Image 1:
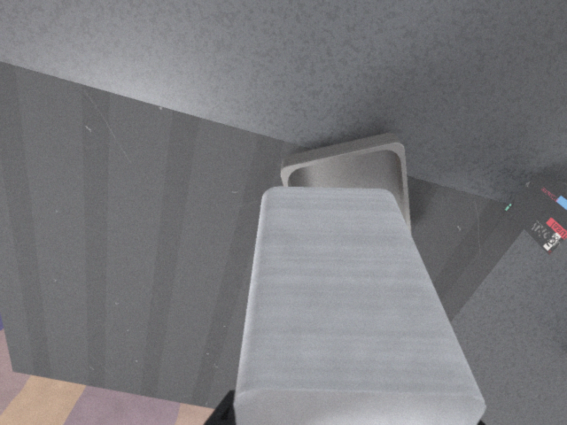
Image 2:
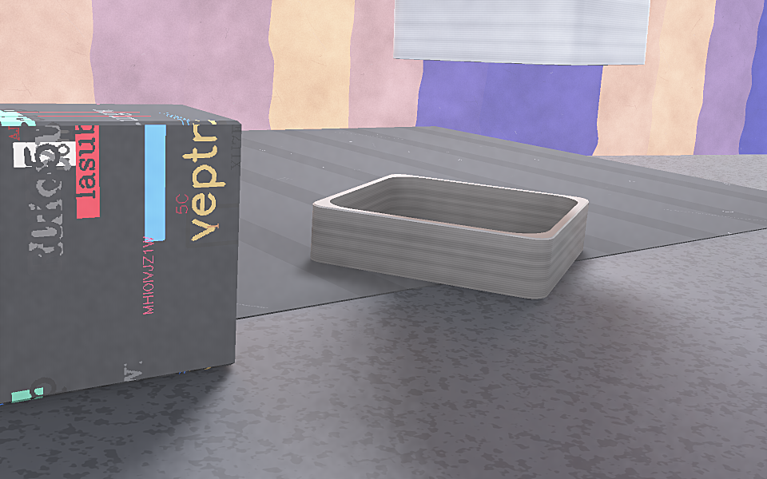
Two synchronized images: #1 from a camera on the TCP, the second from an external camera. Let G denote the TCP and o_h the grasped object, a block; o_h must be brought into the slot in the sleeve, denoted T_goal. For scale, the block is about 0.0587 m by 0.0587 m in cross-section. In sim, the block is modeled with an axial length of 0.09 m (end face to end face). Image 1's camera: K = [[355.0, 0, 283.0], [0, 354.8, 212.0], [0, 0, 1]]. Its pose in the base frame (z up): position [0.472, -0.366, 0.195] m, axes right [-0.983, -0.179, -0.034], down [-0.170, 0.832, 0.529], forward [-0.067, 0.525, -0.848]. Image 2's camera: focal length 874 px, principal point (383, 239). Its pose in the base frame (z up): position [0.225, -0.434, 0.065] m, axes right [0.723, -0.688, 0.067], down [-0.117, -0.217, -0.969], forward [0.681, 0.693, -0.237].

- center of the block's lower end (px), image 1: (324, 240)
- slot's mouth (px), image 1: (349, 207)
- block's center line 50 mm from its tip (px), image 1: (334, 327)
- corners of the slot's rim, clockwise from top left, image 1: (283, 171), (399, 146), (408, 240), (308, 257)
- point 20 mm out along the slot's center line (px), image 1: (353, 226)
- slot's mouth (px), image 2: (459, 201)
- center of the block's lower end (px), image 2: (520, 61)
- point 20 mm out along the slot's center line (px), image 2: (465, 134)
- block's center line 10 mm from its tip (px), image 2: (522, 27)
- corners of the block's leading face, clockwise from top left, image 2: (383, 58), (485, 58), (651, 64), (568, 65)
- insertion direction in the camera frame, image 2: [-0.07, 0.97, 0.24]
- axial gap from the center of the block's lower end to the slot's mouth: 41.5 mm
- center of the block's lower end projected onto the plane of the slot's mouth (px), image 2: (506, 197)
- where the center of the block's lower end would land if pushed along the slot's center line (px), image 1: (319, 197)
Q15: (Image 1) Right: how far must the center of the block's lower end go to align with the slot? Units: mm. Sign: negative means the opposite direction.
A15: 15.8
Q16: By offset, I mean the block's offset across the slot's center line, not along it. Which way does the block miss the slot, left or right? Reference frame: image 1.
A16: left
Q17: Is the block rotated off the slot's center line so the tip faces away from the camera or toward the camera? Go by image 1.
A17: toward
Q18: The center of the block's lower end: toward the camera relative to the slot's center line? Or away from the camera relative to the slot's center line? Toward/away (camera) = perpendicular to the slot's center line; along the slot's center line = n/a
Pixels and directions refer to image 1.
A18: toward
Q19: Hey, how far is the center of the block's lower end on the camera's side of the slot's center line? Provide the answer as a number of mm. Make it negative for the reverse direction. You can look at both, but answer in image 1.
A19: 10.1
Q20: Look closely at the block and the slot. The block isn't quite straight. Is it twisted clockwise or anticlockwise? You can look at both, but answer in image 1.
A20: clockwise
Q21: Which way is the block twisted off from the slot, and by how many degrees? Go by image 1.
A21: Clockwise, 15°
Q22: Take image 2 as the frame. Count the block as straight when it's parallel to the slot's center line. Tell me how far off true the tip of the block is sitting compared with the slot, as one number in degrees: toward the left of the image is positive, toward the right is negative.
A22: -2°
